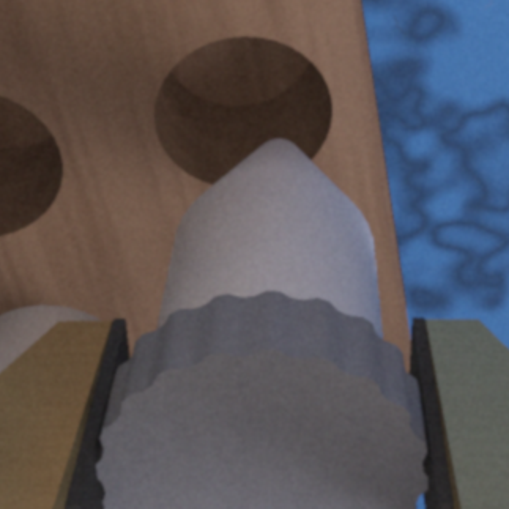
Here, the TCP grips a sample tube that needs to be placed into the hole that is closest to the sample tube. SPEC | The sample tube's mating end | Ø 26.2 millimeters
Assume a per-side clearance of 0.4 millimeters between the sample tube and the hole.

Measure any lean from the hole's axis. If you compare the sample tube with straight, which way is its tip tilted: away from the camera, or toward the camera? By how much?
Away from the camera, 2 degrees
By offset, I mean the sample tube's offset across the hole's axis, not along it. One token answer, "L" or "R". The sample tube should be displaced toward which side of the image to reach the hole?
L
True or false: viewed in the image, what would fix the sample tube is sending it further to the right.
False
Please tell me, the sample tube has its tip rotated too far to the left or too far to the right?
Too far to the right.
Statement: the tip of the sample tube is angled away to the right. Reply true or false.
true
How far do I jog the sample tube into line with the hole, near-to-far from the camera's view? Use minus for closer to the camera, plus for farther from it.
-5.9 mm
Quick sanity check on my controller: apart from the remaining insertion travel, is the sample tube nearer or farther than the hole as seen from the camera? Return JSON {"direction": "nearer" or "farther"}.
{"direction": "farther"}
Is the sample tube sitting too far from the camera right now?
Yes
